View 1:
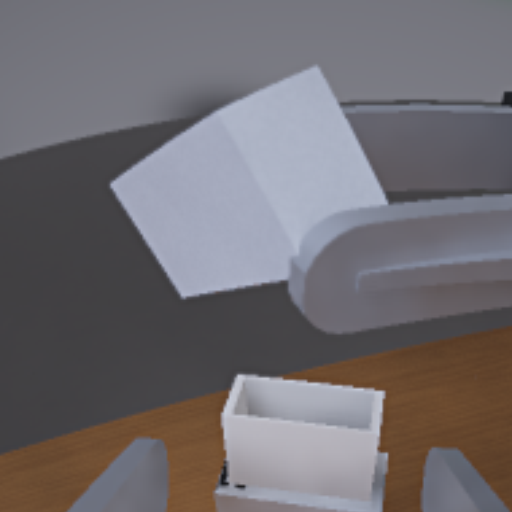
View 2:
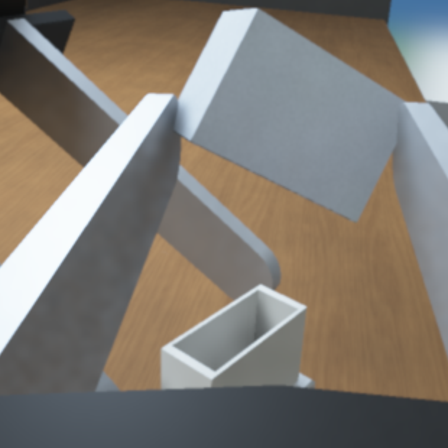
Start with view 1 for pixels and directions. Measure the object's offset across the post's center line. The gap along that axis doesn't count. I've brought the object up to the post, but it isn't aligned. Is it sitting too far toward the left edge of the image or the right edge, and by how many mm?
The left edge, 4.9 mm
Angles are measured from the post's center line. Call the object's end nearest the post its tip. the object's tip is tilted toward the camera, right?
yes
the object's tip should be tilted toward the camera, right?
no
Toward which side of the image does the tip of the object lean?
Right
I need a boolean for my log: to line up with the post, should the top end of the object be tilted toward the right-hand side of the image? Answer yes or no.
yes
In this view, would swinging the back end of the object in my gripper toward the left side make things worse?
Yes
